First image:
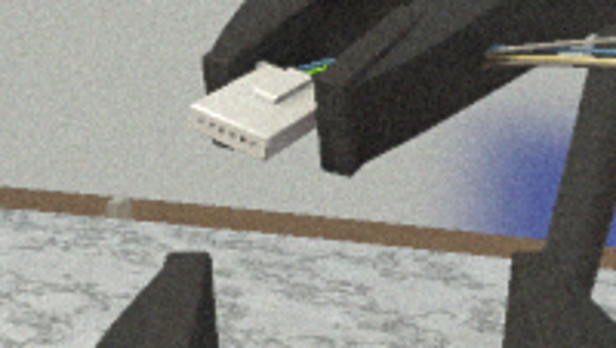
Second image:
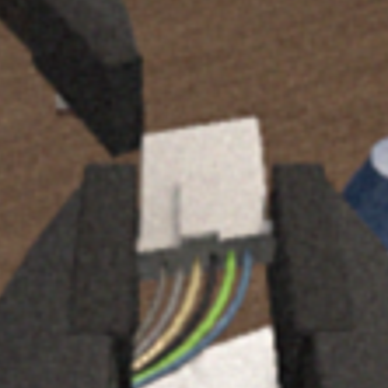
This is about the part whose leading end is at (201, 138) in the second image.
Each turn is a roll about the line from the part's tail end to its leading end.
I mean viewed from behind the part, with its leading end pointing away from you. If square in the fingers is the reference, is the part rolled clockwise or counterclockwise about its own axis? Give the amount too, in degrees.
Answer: 12° counterclockwise
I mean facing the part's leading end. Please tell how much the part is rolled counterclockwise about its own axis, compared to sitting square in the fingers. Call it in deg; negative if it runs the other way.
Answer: -12
